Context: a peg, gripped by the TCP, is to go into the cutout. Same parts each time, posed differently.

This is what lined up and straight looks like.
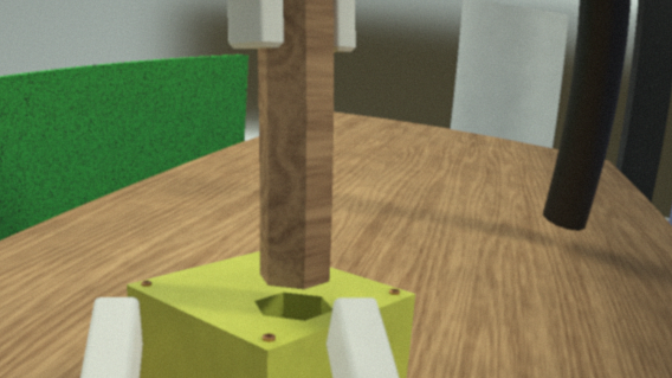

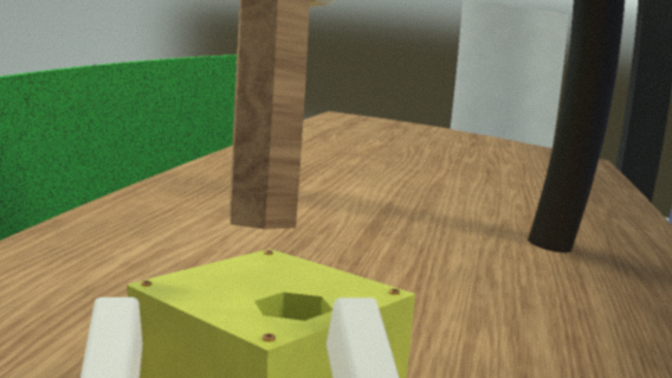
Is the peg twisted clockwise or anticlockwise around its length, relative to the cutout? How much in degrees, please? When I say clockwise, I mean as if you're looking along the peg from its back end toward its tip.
clockwise, 7 degrees

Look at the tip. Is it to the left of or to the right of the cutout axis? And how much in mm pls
left, 10.9 mm
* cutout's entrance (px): (293, 305)
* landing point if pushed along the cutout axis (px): (261, 303)

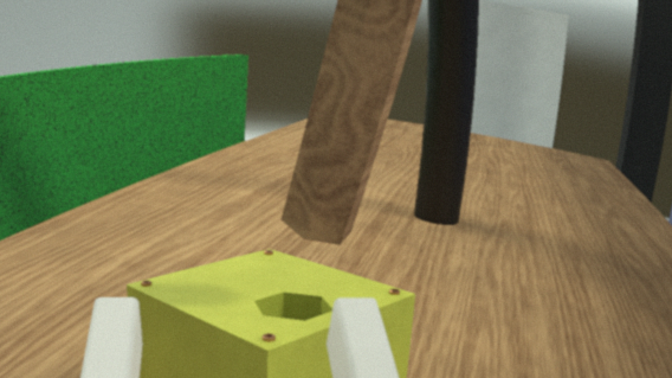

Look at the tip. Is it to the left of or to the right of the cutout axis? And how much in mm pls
right, 7.0 mm
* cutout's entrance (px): (293, 305)
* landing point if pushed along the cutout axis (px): (314, 305)

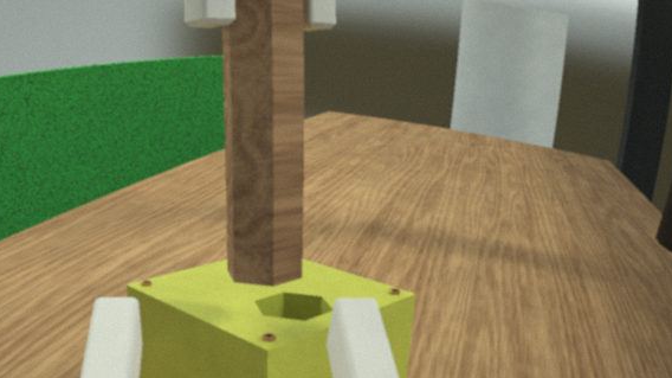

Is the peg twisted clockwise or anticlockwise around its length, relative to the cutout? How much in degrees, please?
0 degrees

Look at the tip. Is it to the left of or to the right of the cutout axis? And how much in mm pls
left, 9.7 mm
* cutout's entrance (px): (293, 305)
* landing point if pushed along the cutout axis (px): (263, 321)

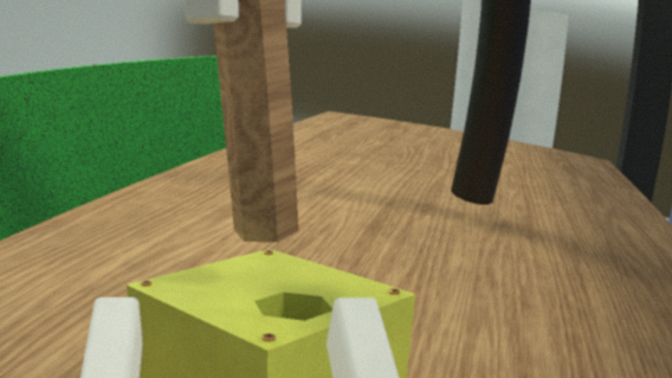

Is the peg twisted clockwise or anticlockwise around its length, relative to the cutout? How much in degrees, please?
anticlockwise, 7 degrees

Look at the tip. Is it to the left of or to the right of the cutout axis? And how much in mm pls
left, 10.0 mm
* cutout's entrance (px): (293, 305)
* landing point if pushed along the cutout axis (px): (265, 281)

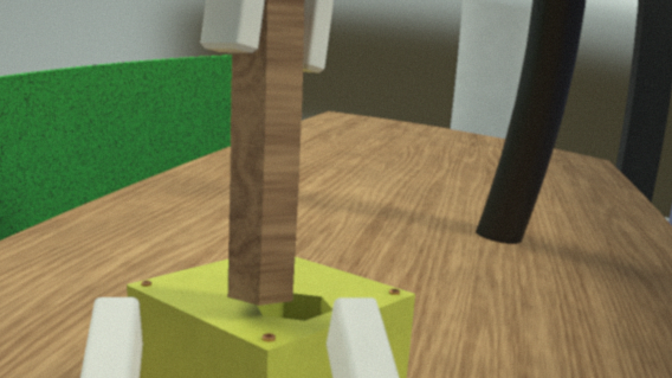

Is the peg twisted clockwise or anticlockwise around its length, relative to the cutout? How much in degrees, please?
clockwise, 15 degrees

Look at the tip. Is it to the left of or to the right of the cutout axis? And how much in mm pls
left, 10.9 mm
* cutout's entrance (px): (293, 305)
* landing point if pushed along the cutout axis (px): (260, 310)

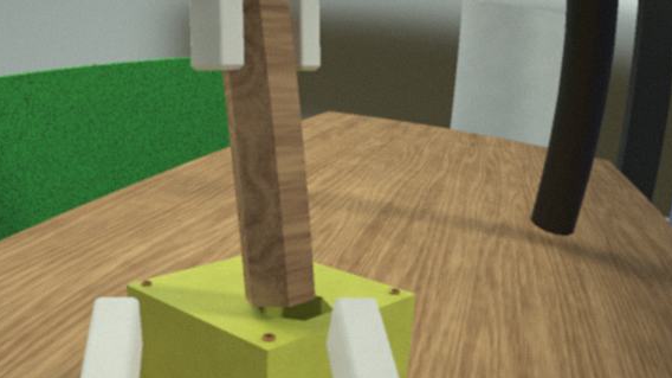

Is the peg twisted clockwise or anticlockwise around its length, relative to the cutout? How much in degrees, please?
0 degrees

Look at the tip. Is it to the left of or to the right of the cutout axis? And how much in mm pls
left, 4.6 mm
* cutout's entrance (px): (293, 305)
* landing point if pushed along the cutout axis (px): (279, 309)
